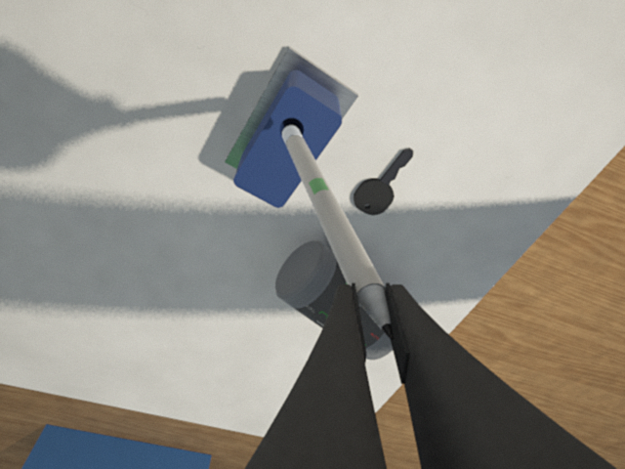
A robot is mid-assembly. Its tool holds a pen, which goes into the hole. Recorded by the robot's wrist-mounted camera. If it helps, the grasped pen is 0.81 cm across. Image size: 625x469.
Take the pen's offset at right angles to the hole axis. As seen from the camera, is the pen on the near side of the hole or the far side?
near
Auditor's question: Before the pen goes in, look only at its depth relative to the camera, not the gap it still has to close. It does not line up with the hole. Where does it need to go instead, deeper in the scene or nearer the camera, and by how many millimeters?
Deeper in the scene, 5.0 mm
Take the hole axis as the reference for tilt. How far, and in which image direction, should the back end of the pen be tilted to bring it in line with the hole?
13° to the left
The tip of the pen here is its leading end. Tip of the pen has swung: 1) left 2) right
1
